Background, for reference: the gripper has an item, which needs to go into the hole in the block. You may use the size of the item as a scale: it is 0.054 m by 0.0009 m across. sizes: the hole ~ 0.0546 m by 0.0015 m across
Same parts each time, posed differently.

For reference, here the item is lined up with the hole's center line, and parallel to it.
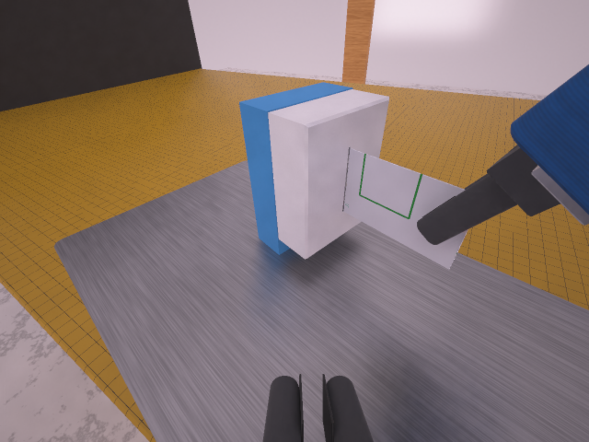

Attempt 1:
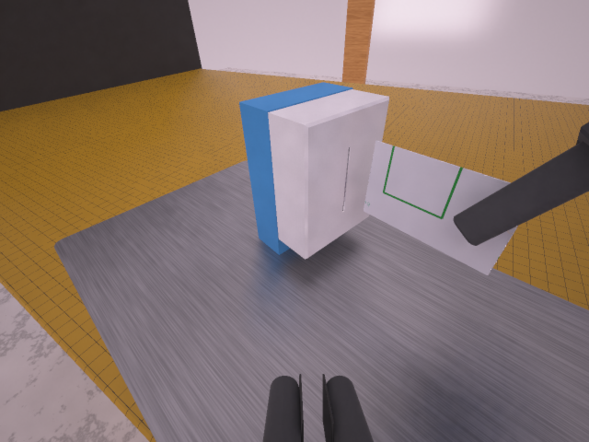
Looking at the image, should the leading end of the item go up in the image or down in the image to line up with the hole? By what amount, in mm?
Down, 9 mm

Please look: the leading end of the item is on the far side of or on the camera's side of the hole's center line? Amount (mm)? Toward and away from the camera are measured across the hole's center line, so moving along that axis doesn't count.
Camera's side, 6 mm

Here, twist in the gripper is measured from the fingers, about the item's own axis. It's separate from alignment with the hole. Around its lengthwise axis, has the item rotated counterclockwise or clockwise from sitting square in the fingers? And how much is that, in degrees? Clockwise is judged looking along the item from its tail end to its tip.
Counterclockwise, 21 deg
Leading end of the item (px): (369, 178)

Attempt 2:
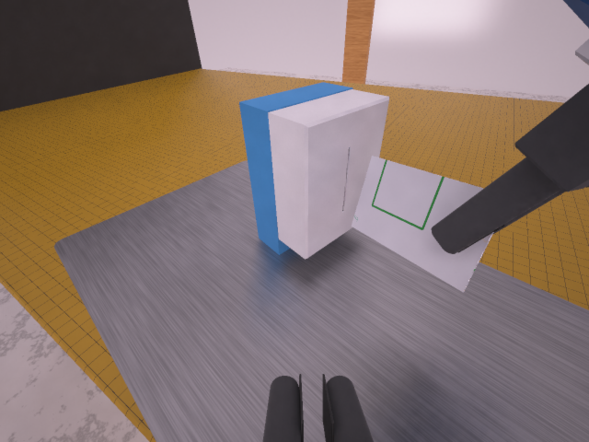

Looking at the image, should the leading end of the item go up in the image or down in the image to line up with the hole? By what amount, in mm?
Up, 2 mm

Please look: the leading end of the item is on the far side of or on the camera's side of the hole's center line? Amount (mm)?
Far side, 2 mm

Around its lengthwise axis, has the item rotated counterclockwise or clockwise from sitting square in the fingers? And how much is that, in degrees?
Clockwise, 5 deg
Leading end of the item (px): (361, 192)

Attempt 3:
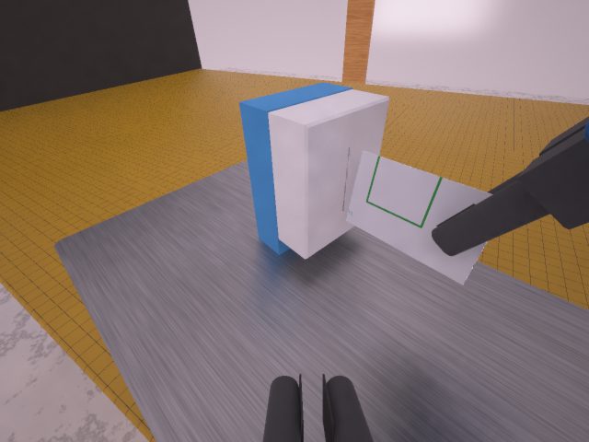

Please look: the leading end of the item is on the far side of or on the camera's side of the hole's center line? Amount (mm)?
Camera's side, 6 mm

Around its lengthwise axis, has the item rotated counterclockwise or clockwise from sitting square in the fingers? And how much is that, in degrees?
Clockwise, 11 deg
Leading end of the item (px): (353, 187)
